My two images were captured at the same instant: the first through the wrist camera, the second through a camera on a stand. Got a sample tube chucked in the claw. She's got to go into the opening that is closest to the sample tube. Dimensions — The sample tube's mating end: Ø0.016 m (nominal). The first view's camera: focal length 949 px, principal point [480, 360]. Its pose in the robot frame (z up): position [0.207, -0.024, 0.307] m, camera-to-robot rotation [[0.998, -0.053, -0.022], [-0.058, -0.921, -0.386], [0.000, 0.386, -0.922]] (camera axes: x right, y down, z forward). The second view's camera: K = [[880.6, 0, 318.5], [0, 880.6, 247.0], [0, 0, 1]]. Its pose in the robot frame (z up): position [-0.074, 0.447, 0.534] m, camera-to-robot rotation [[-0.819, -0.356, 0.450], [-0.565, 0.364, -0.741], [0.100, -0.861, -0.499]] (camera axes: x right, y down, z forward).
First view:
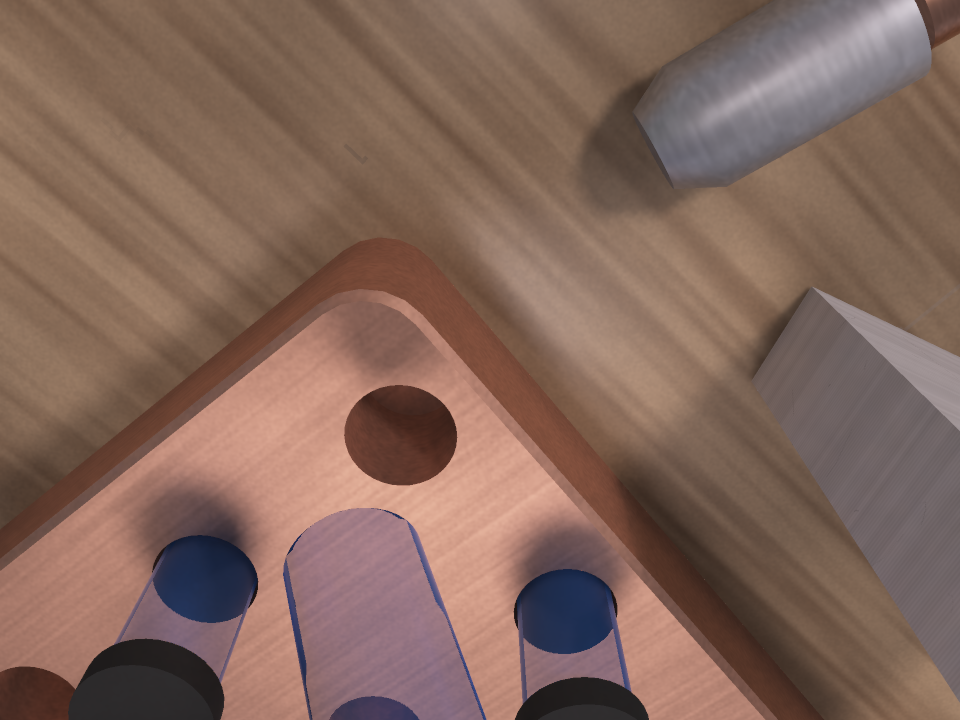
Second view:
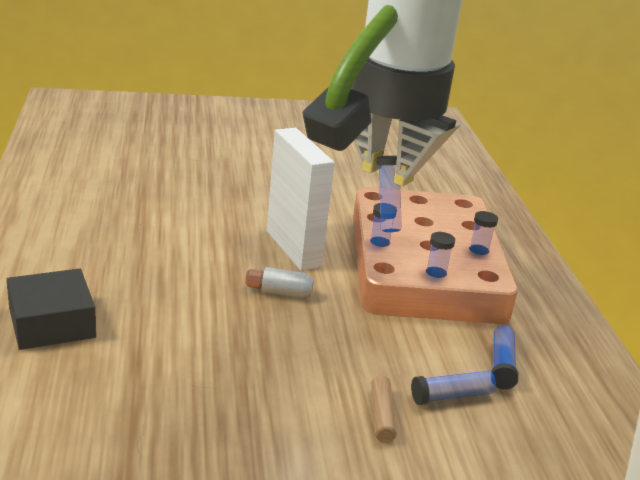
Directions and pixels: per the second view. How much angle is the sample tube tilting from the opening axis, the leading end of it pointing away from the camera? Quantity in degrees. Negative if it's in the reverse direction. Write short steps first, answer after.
If it were straight, the sample tube would be seen about 62° from end-on
It's seen about 78° from end-on
Its back end leans 78 - 62 = 16° further from the camera, so its leading end points nearer to the camera
=> -16
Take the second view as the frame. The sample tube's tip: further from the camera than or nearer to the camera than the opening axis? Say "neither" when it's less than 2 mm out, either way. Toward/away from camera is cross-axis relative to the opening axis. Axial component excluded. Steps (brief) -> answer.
The second view: leading end at [391, 230], opening at [384, 268]
The first view: leading end at [352, 557], opening at [400, 436]
Let g be the gap along the axis, d the offset away from the second view's camera, and s the offset to the right in the second view
s ≈ 0.8 mm
In the second view it looks 29.2 mm out along the axis: 0.86 g + 0.51 d = 29.2
In the first view it looks -3.2 mm across the axis (right is positive): 0.64 d - 0.77 s = -3.2
Solving: g = 36.3 mm, d = -4.0 mm
=> Nearer
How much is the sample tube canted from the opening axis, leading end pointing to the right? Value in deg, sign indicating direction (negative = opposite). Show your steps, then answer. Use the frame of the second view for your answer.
Leading end at [391, 230]
50 mm back along its center line: [389, 165]
If it were straight, that would be at [400, 171]
The difference has a component of 12.3 px to the left
At about 1.35 px/mm, that's 12.3 / 1.35 = 9.1 mm
Its back end leans asin(9.1 / 50) = 10° that way, so its leading end points to the right
=> 10
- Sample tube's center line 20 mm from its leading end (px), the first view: [389, 694]
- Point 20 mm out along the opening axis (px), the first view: [389, 506]
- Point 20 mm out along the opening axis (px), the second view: [387, 246]
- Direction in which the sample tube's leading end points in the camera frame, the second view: [0.04, 0.97, 0.22]
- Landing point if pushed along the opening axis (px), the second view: [384, 270]
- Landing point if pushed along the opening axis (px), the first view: [382, 417]
